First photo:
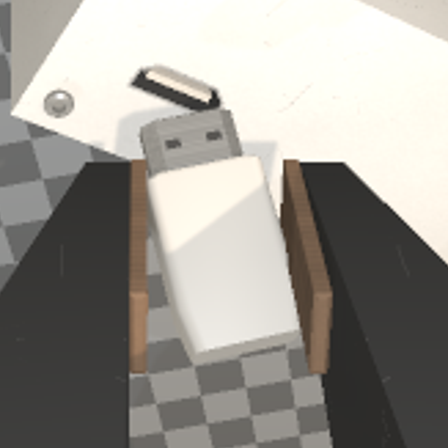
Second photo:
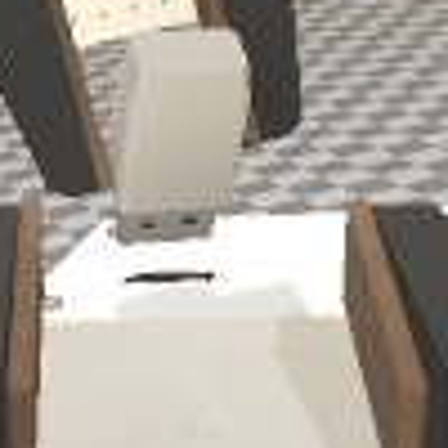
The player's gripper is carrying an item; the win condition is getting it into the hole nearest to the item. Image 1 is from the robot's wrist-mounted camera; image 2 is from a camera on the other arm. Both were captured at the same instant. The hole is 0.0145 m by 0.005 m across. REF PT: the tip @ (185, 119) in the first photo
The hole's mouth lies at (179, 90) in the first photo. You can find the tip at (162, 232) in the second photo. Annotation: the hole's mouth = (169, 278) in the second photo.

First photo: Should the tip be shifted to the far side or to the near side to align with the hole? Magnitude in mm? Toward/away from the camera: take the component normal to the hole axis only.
0.0 mm
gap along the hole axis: 7.1 mm
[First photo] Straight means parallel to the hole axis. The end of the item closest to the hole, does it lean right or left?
It leans left.
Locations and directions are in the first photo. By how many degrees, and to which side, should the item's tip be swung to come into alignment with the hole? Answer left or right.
5 degrees, right
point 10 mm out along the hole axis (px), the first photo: (186, 131)
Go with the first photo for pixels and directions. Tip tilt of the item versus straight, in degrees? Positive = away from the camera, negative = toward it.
-30°
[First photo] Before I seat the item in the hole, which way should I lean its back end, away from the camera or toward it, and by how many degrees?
Toward the camera, by 30 degrees.
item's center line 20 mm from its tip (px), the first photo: (219, 246)
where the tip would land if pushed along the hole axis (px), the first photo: (180, 90)
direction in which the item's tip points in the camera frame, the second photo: [-0.08, 0.78, 0.62]
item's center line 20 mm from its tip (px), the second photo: (176, 131)
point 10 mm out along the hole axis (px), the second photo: (158, 214)
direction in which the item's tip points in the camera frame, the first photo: [-0.23, -0.89, 0.40]
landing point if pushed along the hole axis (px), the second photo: (169, 277)
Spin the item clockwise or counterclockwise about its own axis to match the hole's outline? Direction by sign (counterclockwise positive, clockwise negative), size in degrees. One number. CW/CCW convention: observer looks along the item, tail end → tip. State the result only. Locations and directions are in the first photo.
-31
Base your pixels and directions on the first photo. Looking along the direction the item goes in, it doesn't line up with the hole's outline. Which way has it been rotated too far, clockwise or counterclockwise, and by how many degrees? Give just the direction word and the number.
counterclockwise 31
